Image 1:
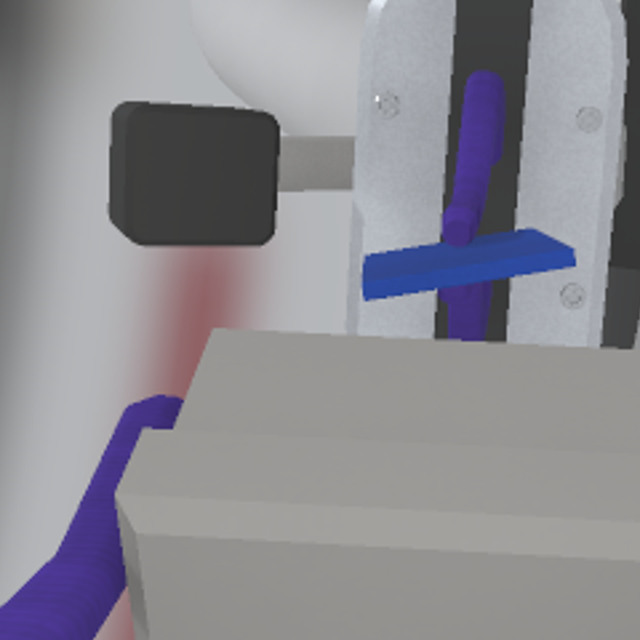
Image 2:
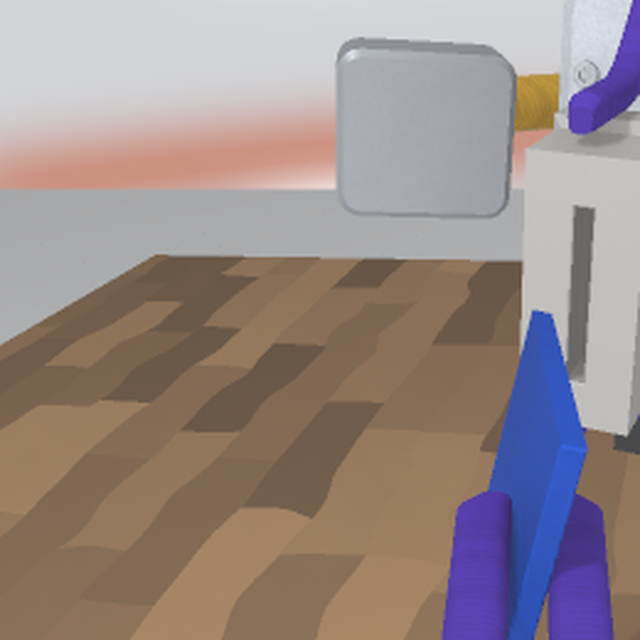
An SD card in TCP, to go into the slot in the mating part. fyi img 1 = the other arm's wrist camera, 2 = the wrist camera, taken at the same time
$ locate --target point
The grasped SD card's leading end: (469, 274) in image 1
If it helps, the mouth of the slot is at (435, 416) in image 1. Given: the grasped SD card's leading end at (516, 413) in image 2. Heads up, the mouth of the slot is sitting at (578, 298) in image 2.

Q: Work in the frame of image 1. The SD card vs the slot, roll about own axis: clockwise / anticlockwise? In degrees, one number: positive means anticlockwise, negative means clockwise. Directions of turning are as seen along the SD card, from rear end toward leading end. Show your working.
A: Across its leading end, its midline runs from (362, 292) to (575, 257)
Matched to the slot, that would run from (360, 271) to (576, 278)
So it's rolled about 11° clockwise
So: -11
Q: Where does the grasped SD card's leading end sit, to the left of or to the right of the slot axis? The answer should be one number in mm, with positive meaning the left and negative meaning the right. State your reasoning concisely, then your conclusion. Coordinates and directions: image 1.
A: Leading end at (469, 274), slot at (435, 416)
Gap along the axis ≈ 28.0 mm
Pushed straight in, it lands at (468, 433)
Its miss has a component of 33.3 px to the right
Scale that way ≈ 11.44 px/mm
Offset = 33.3 / 11.44 = 2.9 mm
So: -2.9
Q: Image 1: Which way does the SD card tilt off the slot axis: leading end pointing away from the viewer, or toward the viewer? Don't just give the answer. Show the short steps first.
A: Leading end at (469, 274)
30 mm back along its center line: (450, 249)
If it were straight, that would be at (469, 164)
The difference has a component of 77.1 px away from the viewer
At about 6.54 px/mm, that's 77.1 / 6.54 = 11.8 mm
Its rear end leans asin(11.8 / 30) = 23° that way, so its leading end points toward the viewer
So: toward
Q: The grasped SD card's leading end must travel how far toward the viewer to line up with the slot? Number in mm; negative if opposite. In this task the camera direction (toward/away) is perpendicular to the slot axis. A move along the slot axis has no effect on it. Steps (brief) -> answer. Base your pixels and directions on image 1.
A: Image 1: leading end at (469, 274), slot at (435, 416)
Image 2: leading end at (516, 413), slot at (578, 298)
Let g be the gap along the axis, d the offset away from image 1's camera, and s the offset to the right in image 1
s ≈ 2.9 mm
In image 1 it looks 15.7 mm out along the axis: 0.61 g - 0.79 d + 0.02 s = 15.7
In image 2 it looks 3.1 mm across the axis (right is positive): 0.83 d + 0.55 s = 3.1
Solving: g = 28.0 mm, d = 1.8 mm
So: 1.8
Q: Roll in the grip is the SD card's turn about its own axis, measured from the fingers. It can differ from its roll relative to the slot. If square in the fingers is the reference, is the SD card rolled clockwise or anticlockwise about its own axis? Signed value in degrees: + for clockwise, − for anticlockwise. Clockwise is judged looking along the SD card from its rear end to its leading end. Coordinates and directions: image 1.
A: 13
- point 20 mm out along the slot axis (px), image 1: (441, 297)
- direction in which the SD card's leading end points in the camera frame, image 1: [0.05, 0.11, -0.99]
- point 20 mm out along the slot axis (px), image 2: (527, 357)
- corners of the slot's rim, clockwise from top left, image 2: (574, 206), (593, 209), (583, 384), (565, 380)
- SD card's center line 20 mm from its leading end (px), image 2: (527, 506)
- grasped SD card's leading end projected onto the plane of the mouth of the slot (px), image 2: (589, 321)
